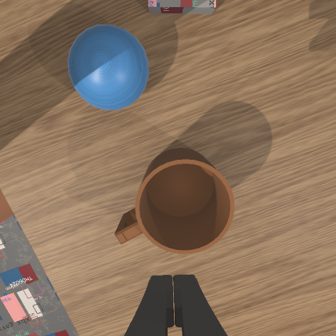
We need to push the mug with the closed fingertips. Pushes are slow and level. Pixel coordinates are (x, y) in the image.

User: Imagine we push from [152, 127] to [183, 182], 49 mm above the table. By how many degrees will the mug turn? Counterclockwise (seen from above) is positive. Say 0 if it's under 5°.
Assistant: -25
